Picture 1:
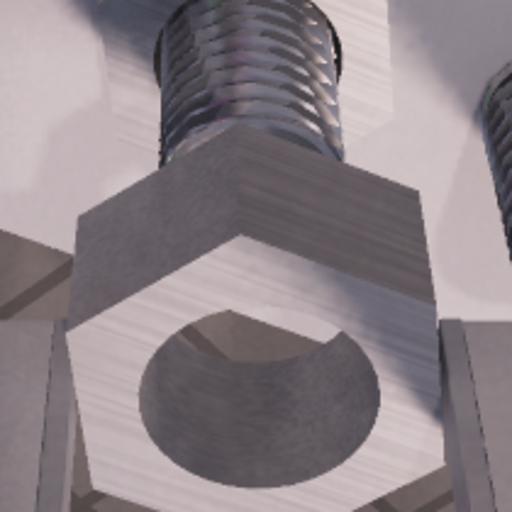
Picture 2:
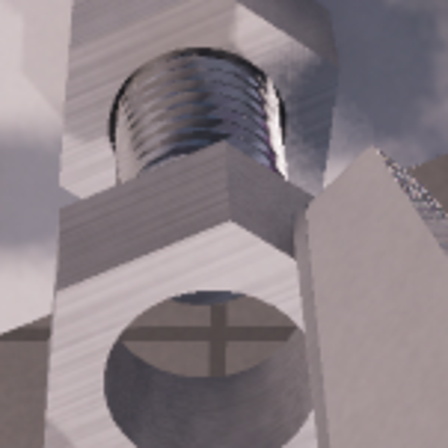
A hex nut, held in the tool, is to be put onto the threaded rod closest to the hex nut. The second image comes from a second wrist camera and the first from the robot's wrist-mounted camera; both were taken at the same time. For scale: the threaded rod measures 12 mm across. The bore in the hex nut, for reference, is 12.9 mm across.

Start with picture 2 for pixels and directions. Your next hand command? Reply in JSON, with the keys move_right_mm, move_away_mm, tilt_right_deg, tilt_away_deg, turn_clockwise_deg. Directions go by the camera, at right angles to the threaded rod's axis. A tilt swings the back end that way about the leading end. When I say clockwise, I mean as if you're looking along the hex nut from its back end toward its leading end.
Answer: {"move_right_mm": 0.0, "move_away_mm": 0.0, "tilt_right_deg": 0, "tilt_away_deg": 0, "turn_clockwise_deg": 0}
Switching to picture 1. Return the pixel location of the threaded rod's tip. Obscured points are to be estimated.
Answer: (253, 199)
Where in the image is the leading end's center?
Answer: (255, 277)
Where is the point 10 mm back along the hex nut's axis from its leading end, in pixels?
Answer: (259, 397)
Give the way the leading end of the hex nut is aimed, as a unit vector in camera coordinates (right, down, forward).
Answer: [0.01, -0.50, 0.87]
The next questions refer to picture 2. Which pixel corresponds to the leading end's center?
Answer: (205, 292)
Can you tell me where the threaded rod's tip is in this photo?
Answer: (203, 234)
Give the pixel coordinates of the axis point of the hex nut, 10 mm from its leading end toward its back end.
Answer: (211, 380)
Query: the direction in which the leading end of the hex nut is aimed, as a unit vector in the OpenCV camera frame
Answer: [-0.04, -0.46, 0.89]
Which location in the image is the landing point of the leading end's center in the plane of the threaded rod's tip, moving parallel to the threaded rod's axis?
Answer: (202, 233)
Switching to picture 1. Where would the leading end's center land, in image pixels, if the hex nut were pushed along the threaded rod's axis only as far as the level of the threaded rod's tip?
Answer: (252, 199)
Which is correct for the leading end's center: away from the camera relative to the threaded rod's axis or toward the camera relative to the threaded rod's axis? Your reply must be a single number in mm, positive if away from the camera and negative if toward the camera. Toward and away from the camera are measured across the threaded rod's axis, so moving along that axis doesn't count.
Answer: 0.0
